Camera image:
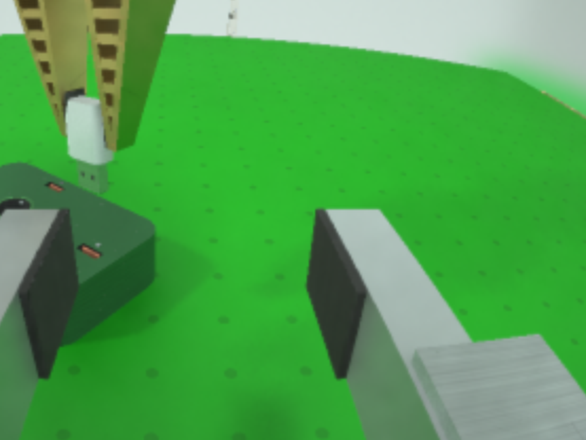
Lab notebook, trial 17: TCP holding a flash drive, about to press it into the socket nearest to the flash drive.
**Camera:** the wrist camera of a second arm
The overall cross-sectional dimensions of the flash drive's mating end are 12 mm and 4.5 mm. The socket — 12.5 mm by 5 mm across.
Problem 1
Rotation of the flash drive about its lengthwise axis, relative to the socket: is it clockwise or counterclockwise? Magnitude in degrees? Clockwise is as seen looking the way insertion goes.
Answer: Can't tell exactly from this view: probably between 21° clockwise and 10° counterclockwise. I'd look again from closer, or from another side.

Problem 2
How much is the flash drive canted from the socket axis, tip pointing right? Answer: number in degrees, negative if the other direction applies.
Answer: 2

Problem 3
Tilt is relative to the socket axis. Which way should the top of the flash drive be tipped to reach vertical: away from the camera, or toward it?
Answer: toward

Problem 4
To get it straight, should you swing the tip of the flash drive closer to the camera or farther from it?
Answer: farther

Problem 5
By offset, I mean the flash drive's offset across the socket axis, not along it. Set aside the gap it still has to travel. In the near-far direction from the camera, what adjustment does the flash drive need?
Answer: Move it farther from the camera.

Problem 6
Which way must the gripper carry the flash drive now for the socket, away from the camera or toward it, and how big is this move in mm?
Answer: Away from the camera, 14.9 mm.
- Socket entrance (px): (89, 250)
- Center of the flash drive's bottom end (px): (93, 188)
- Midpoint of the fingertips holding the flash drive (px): (95, 139)
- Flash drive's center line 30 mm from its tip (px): (87, 108)
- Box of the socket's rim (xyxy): [75, 242, 103, 259]
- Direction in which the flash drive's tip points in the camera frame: [0.00, 0.89, 0.45]
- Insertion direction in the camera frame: [-0.05, 0.86, 0.51]
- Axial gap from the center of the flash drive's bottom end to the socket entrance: 38.3 mm
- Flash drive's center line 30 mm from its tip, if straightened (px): (90, 110)
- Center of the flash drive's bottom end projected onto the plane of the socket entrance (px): (98, 271)
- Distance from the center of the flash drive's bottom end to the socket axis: 15.3 mm
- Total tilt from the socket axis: 6°
